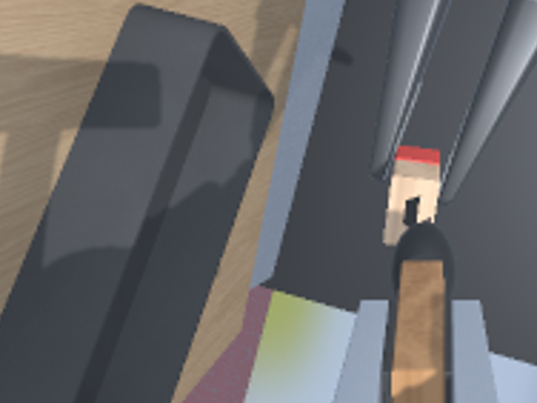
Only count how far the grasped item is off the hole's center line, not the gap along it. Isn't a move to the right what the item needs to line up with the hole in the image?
No
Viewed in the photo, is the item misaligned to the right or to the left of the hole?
Right
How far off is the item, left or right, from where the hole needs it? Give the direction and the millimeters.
4.1 mm right
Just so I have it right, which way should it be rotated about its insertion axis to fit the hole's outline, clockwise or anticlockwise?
Clockwise
